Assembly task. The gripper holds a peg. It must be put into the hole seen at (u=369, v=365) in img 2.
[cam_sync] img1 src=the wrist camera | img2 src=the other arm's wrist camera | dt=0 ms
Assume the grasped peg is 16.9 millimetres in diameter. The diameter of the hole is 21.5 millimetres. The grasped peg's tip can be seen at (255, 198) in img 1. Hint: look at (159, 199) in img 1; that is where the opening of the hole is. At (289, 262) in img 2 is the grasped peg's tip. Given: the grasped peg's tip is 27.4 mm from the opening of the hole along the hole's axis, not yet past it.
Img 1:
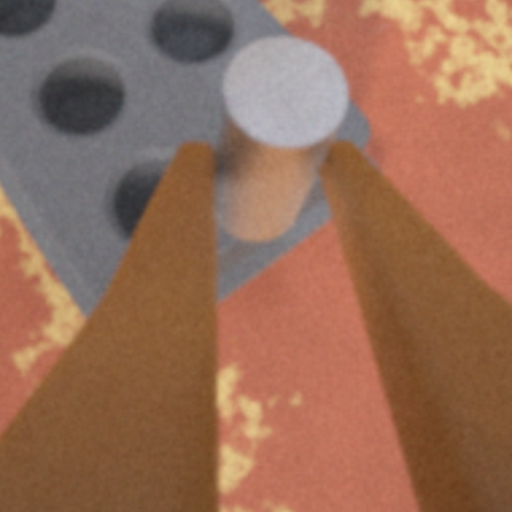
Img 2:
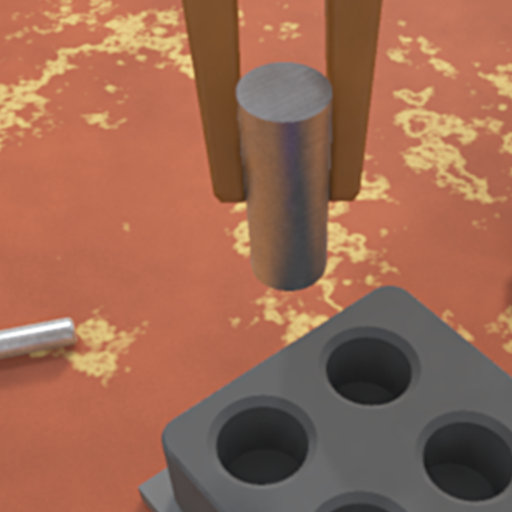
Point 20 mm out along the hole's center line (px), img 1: (154, 168)
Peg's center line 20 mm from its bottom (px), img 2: (287, 193)
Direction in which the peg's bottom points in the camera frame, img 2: [-0.02, 0.54, 0.84]
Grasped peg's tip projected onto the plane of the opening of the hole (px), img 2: (288, 341)
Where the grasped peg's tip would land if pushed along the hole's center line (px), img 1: (246, 236)
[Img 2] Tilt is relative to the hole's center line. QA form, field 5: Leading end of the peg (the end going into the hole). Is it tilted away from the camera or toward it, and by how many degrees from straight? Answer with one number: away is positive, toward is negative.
2°
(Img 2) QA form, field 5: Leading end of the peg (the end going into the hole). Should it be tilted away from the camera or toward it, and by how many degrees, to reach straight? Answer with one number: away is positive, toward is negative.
-2°
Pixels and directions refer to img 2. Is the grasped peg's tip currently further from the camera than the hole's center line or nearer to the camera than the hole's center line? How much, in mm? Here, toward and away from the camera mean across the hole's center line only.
Further, 5.8 mm
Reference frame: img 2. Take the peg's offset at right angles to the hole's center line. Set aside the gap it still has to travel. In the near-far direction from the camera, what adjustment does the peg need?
Move it nearer the camera.
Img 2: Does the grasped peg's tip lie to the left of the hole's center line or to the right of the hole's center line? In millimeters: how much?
Left, 20.5 mm
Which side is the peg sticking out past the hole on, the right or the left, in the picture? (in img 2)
left
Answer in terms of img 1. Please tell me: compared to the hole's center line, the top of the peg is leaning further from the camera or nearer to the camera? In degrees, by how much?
Further, 2 degrees
